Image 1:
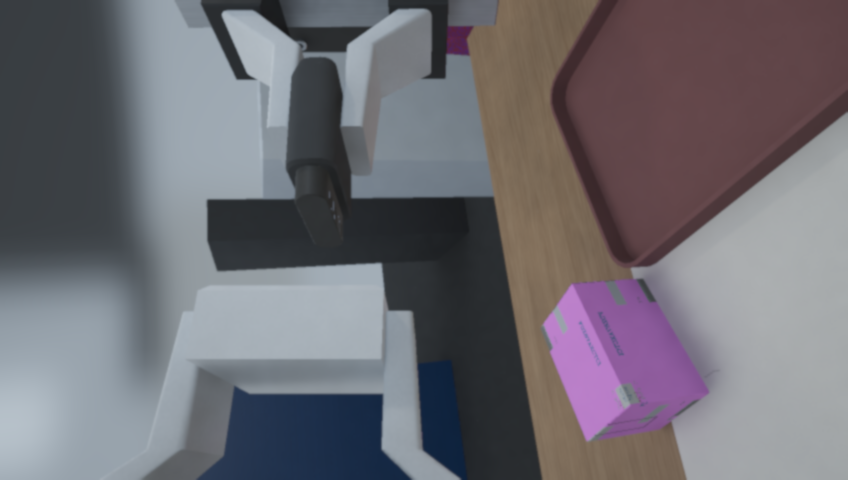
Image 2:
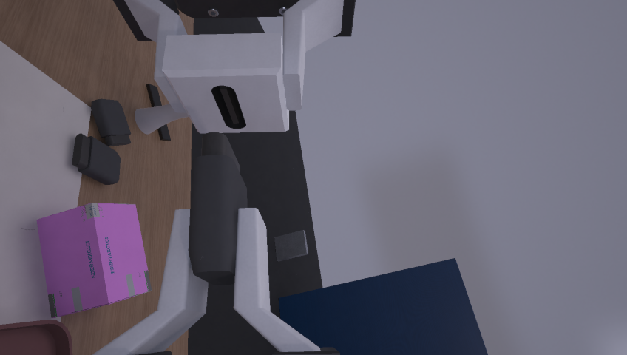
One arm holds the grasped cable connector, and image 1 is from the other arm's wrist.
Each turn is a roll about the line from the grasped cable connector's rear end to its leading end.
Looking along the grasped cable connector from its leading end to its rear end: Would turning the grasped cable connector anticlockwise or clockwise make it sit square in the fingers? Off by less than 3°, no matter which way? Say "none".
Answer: none

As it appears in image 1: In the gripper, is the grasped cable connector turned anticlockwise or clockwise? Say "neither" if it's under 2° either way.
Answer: neither
